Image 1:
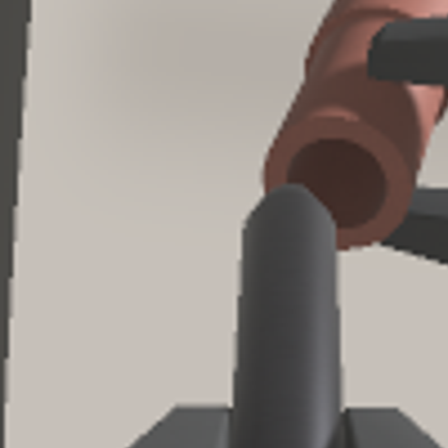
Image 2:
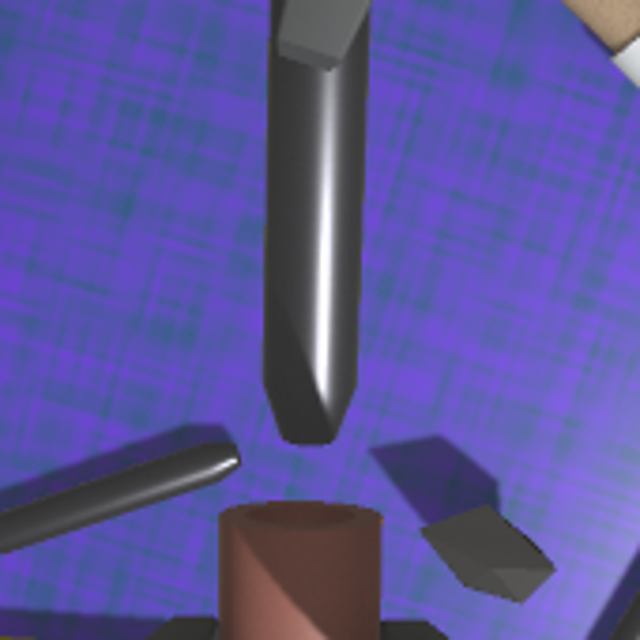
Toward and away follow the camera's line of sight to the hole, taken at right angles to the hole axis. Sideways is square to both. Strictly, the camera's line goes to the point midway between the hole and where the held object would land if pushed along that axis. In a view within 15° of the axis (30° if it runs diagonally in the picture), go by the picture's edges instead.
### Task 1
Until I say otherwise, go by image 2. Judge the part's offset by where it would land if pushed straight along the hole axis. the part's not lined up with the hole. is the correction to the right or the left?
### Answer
to the left
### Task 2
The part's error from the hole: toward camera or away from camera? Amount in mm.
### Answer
Away from camera, 4 mm.
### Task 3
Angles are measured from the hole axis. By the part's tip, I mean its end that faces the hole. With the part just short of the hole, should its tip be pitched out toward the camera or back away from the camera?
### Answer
Out toward the camera
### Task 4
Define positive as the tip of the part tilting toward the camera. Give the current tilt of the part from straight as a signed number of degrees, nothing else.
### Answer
-12
